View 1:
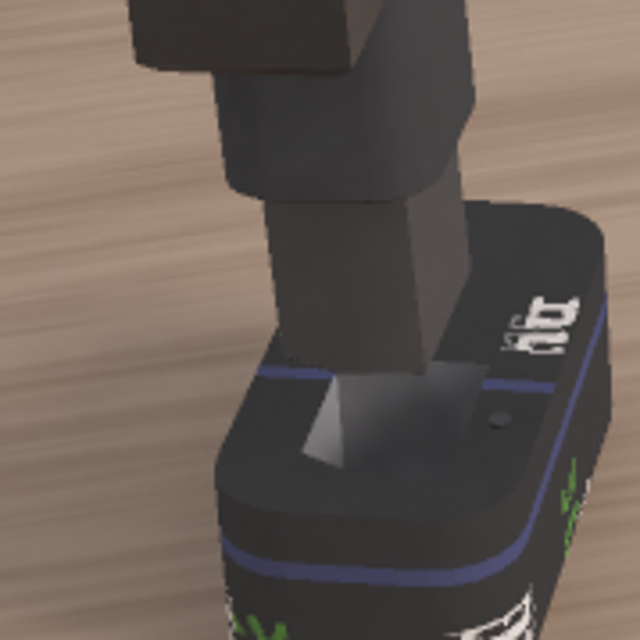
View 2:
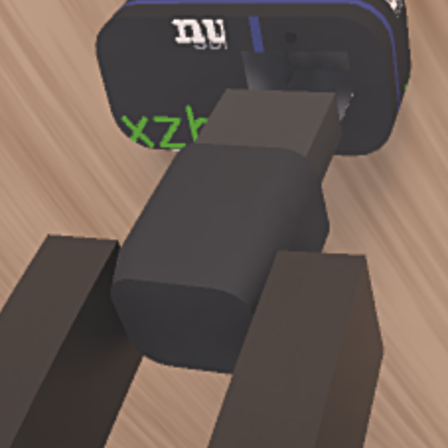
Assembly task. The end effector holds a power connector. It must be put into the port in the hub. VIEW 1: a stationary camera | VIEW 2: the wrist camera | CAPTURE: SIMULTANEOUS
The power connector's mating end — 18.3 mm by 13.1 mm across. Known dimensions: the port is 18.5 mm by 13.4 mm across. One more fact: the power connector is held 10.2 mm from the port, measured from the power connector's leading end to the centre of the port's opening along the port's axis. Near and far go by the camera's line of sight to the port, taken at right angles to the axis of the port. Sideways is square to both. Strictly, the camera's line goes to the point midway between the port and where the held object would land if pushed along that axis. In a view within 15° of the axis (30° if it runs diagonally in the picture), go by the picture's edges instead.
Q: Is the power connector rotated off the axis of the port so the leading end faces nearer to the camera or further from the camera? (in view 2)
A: Nearer

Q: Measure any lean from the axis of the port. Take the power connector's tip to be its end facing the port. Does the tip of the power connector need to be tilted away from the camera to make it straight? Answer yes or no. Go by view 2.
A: yes
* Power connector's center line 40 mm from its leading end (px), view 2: [199, 306]
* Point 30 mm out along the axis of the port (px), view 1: [370, 118]
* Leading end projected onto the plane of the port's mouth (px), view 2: [303, 91]
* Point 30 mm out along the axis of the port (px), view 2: [244, 195]
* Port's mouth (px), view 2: [299, 86]
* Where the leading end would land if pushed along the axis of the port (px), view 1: [382, 420]
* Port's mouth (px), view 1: [393, 416]
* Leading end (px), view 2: [287, 124]
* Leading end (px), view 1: [374, 321]
